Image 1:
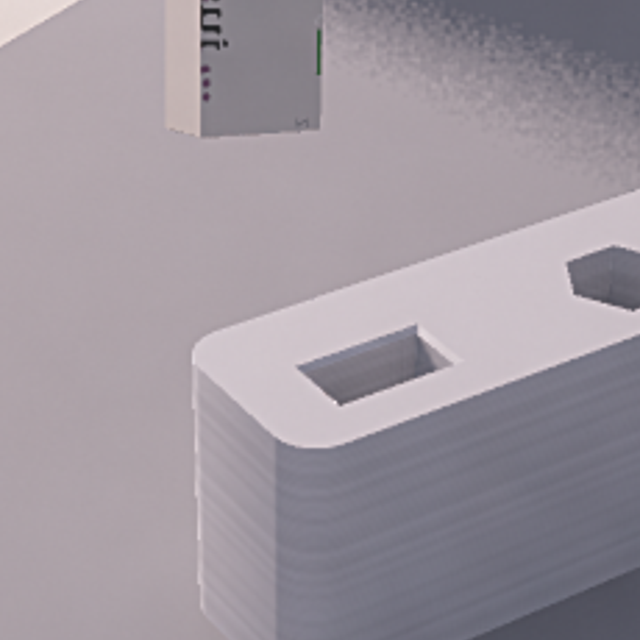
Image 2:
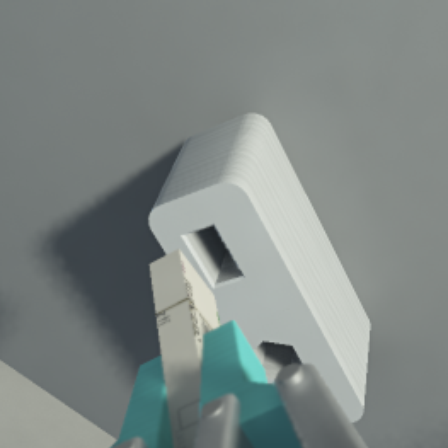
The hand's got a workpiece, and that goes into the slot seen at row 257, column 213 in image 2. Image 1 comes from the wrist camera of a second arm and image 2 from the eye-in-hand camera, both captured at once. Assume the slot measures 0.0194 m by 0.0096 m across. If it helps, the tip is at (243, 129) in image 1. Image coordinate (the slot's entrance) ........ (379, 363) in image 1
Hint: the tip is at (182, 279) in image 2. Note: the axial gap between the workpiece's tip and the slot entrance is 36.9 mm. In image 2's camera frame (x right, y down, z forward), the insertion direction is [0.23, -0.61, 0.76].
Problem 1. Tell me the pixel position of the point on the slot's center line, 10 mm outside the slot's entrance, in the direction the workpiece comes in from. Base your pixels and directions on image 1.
(381, 302)
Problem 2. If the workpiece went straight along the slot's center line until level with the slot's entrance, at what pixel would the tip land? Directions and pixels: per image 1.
(246, 371)
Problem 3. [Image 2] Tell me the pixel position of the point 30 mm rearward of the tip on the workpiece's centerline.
(197, 363)
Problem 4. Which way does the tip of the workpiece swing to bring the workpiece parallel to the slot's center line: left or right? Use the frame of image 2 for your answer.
Right
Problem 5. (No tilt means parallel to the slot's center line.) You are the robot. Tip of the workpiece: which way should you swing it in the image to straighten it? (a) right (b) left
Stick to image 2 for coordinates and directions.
a
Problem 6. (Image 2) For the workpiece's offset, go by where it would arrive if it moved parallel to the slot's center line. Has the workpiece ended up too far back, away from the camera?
No
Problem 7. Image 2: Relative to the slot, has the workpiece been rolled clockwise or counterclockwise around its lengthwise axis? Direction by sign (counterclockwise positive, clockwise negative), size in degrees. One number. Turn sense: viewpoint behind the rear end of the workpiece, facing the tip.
0
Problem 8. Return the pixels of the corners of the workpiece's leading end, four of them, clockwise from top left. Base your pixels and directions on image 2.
(149, 263), (178, 248), (213, 294), (185, 309)
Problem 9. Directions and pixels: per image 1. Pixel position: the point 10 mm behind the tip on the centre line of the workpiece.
(244, 49)
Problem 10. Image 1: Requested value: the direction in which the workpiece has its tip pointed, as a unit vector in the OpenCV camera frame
[-0.04, 0.92, 0.39]
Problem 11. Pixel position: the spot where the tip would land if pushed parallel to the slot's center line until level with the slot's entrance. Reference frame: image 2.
(211, 203)
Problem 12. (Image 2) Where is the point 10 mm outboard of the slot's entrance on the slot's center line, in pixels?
(206, 276)
